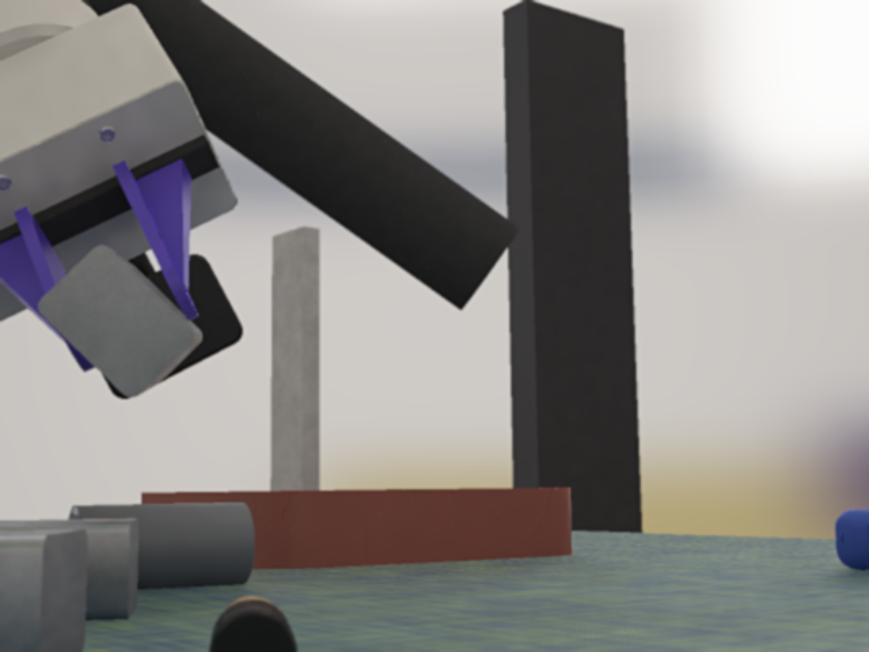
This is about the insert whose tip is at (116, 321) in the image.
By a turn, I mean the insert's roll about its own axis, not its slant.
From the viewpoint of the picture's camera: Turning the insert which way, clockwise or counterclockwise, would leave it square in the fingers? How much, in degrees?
clockwise, 18°
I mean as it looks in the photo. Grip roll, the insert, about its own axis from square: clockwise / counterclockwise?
counterclockwise
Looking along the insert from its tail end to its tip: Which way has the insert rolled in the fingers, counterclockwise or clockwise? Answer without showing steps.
clockwise
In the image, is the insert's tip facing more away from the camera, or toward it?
toward
